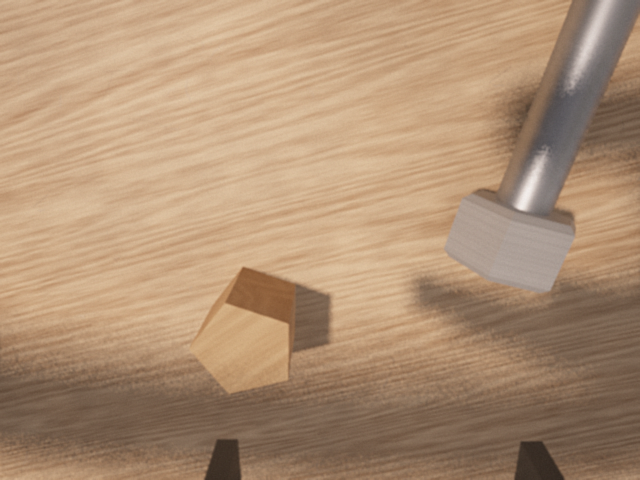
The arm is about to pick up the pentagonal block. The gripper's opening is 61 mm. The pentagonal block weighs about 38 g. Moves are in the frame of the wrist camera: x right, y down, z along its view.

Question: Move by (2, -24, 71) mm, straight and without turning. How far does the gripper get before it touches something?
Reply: All the way

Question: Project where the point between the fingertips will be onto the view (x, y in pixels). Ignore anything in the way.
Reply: (357, 313)

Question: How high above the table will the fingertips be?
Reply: 63 mm
